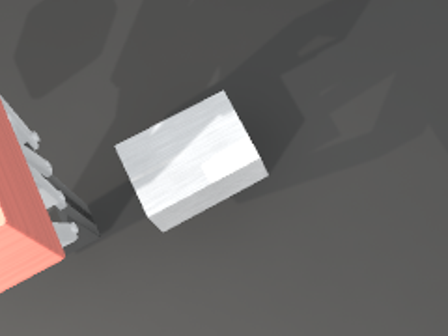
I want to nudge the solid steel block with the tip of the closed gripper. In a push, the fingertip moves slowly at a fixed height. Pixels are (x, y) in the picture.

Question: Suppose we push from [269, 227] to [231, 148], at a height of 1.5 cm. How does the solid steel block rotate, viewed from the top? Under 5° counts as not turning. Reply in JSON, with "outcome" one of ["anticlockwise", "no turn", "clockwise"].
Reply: {"outcome": "anticlockwise"}
